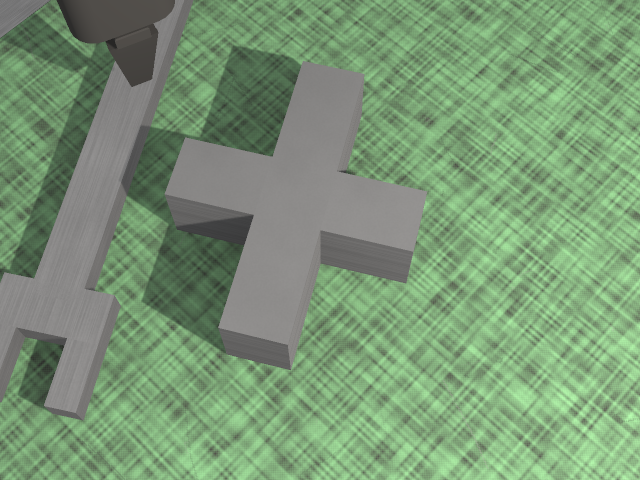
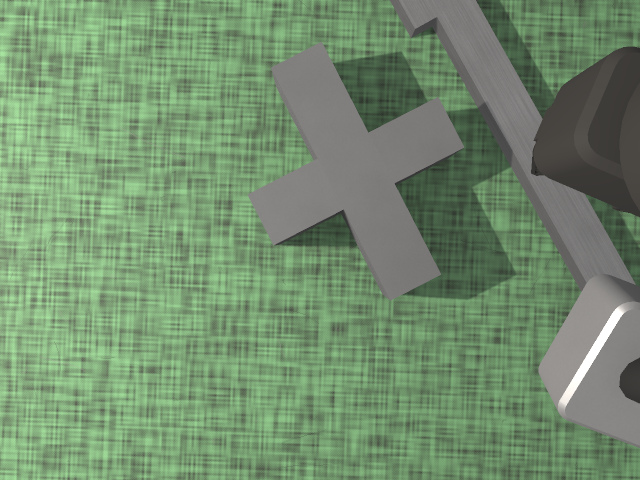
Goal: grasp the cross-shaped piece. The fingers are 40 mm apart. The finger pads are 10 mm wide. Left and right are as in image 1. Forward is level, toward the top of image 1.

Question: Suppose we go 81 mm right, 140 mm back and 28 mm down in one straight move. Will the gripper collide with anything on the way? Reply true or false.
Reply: true
